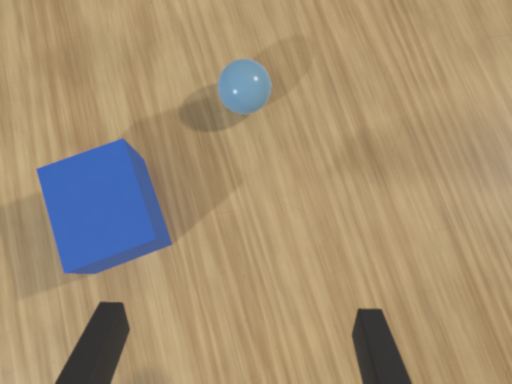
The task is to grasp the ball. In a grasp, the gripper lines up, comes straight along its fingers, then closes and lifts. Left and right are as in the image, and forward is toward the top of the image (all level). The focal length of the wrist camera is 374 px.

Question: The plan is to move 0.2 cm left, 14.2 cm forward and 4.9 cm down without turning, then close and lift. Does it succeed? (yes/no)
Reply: no

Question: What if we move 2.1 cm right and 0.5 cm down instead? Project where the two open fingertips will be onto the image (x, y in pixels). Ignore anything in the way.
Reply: (187, 315) and (407, 321)

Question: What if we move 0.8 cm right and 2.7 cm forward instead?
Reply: (152, 242) and (370, 247)
